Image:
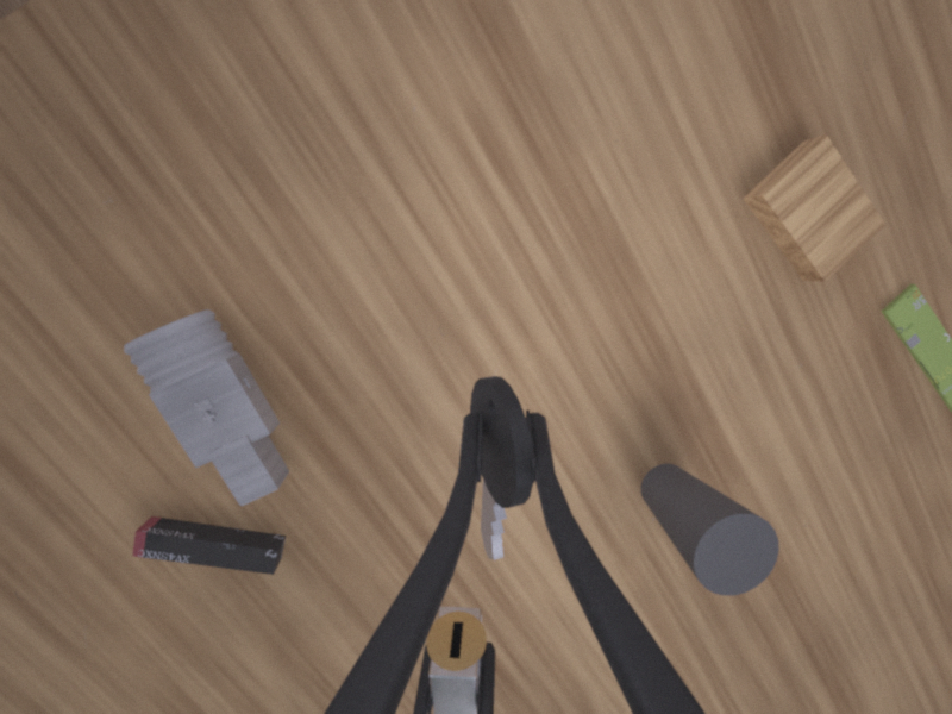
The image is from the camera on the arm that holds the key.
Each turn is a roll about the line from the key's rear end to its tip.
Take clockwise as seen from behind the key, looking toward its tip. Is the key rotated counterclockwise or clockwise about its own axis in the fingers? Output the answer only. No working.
counterclockwise
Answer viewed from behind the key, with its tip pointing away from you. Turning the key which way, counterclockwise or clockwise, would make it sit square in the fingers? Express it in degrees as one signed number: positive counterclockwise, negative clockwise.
-21
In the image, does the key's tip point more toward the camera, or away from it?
away
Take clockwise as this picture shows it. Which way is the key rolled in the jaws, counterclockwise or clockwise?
counterclockwise
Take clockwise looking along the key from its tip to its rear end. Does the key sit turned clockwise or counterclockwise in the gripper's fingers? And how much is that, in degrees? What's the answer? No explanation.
clockwise, 21°
